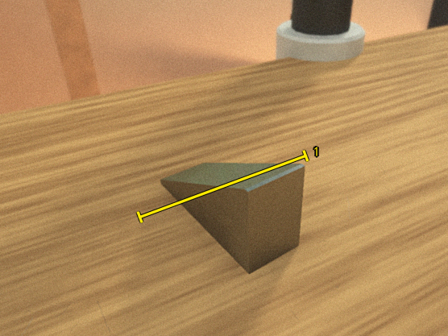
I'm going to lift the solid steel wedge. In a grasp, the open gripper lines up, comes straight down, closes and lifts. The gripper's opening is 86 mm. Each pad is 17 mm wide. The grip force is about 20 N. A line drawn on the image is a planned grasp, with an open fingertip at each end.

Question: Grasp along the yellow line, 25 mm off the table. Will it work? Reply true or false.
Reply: true
